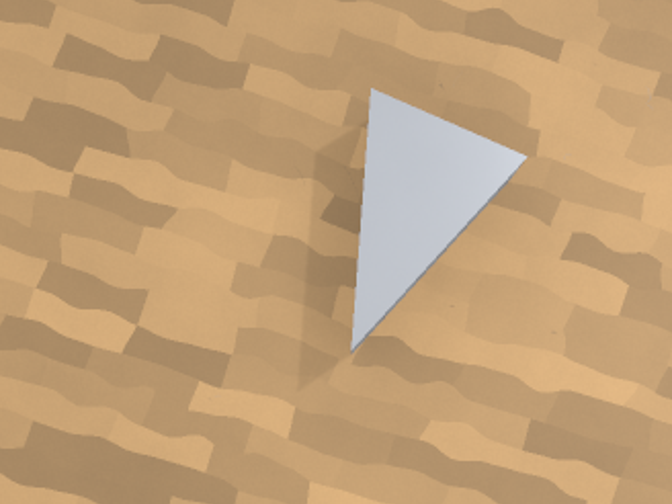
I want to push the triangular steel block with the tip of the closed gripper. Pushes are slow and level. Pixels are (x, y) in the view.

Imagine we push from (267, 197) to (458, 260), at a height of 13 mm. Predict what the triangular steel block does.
It slides, and turns counterclockwise by about 45° (seen from above).

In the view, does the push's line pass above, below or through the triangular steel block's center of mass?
Below it

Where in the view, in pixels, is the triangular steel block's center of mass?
(413, 208)

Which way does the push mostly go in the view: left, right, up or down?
right
